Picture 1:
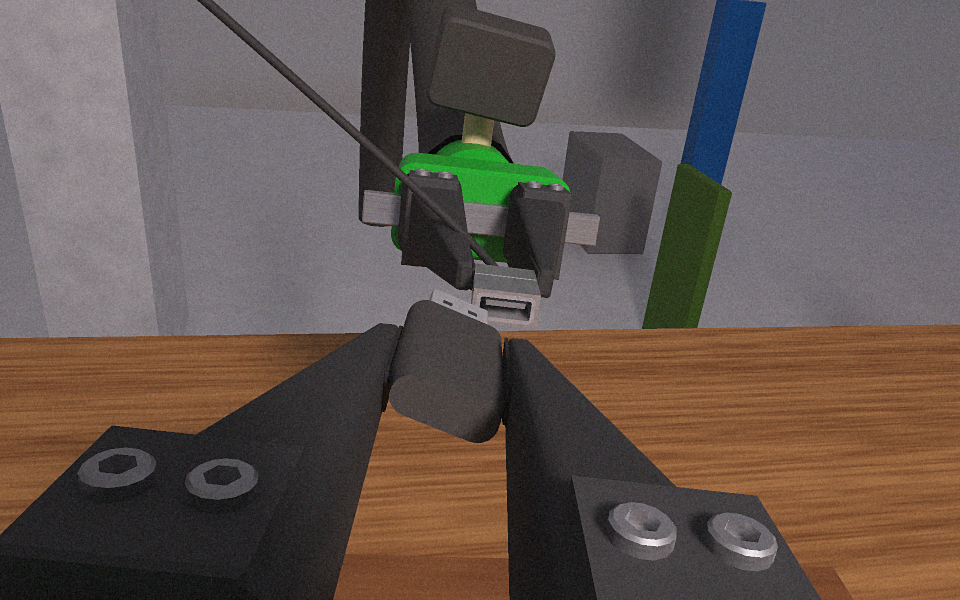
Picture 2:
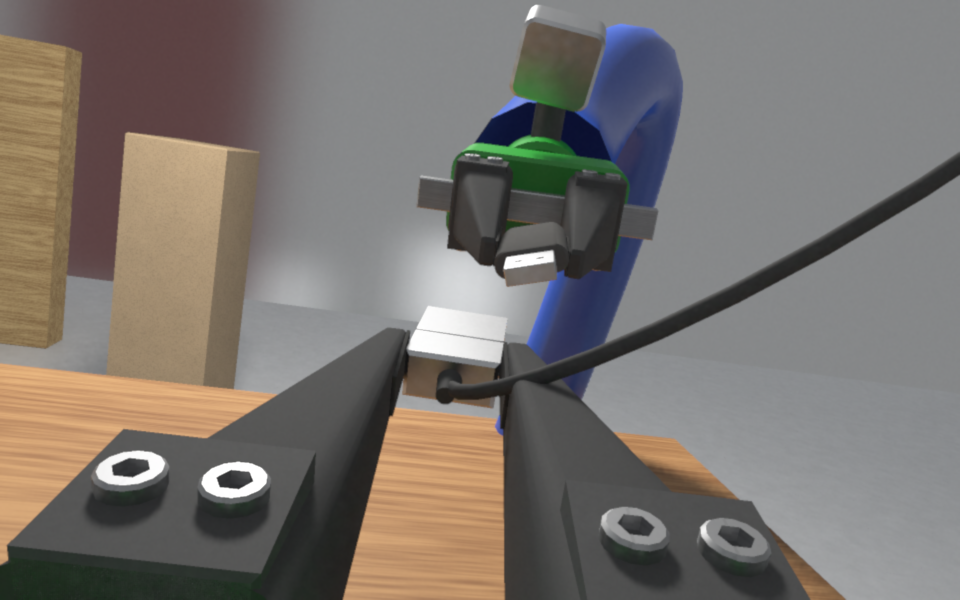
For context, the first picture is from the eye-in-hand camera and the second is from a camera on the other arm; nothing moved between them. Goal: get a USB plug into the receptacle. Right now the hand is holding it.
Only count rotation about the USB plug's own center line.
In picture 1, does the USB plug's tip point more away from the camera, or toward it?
Away
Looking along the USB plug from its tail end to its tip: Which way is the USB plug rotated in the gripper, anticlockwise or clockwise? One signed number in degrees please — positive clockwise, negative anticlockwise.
17
